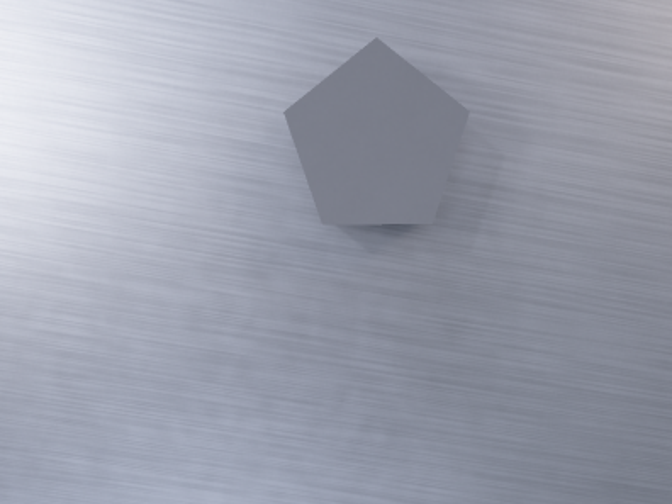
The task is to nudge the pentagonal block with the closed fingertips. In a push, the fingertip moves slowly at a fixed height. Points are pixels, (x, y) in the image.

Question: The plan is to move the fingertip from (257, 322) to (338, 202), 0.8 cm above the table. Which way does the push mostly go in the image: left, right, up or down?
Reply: up

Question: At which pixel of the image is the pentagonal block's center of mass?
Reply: (376, 146)

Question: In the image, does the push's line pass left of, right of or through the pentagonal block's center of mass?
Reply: Through it

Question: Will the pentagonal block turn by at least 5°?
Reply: No.
